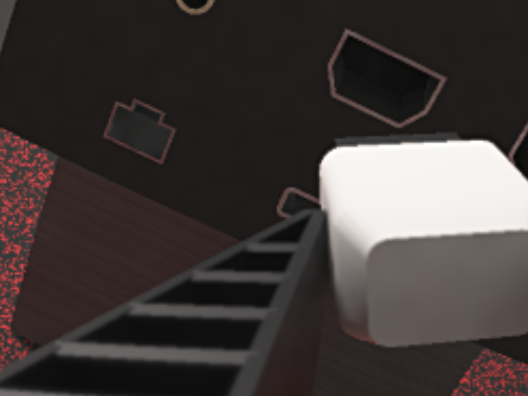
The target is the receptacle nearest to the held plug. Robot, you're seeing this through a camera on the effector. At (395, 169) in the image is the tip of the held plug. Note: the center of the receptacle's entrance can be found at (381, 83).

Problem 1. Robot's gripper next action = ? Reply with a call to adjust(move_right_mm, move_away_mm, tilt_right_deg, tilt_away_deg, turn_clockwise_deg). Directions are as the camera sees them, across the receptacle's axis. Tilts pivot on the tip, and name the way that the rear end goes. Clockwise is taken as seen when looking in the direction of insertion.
adjust(-4.9, -1.8, -10, 9, 26)
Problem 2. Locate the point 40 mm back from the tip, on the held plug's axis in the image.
(446, 270)
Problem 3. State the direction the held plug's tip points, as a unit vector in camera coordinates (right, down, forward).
[-0.24, -0.33, 0.91]
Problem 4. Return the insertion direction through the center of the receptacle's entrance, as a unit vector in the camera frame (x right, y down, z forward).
[-0.04, -0.46, 0.89]
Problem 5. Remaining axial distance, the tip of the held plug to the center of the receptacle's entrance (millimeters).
33.2 mm
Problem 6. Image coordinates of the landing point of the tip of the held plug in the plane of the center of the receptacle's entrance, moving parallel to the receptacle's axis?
(404, 95)
